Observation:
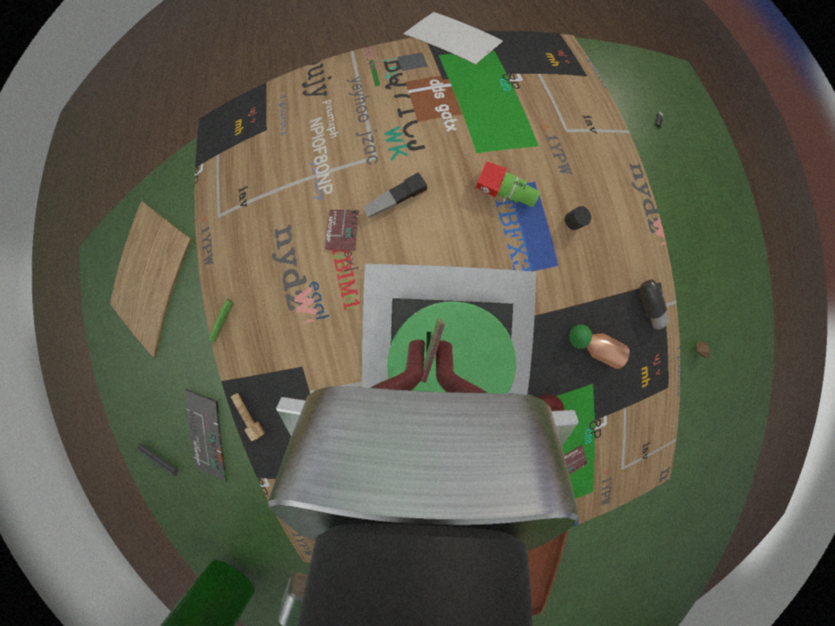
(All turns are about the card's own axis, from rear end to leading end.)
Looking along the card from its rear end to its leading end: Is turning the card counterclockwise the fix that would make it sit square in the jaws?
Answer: yes
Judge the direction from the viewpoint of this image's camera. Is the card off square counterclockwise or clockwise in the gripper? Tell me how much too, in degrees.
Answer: clockwise, 14.8 degrees
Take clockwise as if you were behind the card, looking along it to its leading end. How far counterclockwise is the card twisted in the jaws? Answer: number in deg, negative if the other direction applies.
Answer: -14.8
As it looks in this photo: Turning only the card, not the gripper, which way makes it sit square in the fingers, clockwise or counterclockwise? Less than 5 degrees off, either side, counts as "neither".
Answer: counterclockwise
